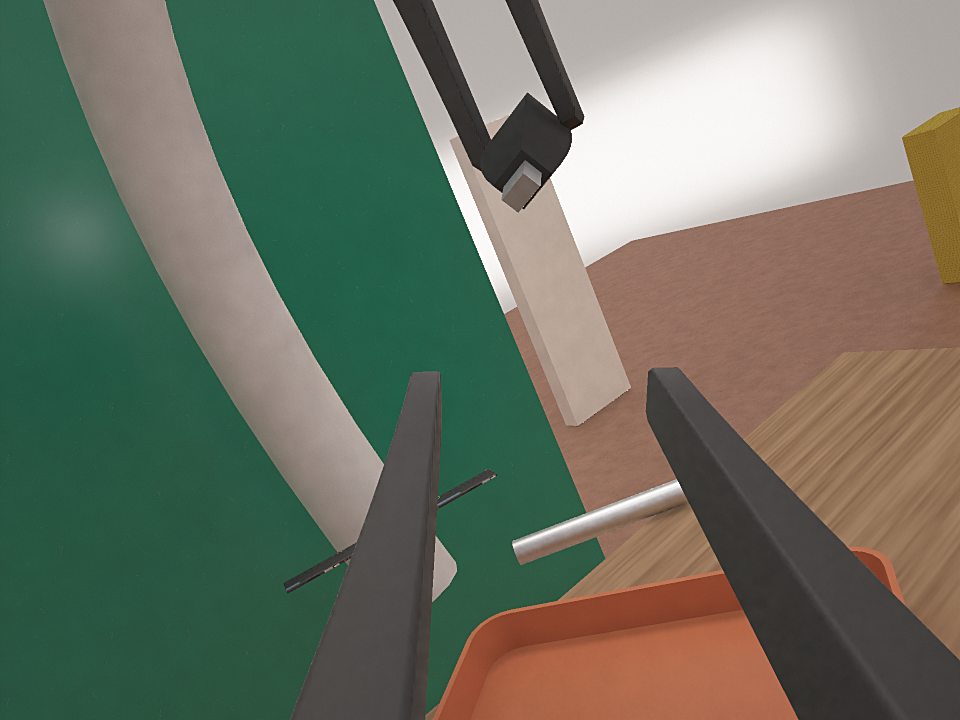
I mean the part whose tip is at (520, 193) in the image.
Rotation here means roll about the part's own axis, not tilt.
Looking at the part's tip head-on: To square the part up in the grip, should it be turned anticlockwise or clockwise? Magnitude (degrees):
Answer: 22° clockwise
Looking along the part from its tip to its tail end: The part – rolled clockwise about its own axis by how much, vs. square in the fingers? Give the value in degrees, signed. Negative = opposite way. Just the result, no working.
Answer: -22
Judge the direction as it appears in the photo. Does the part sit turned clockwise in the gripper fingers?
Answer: no
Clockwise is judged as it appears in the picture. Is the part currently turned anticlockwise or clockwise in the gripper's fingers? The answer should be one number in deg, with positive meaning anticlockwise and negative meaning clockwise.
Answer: +22
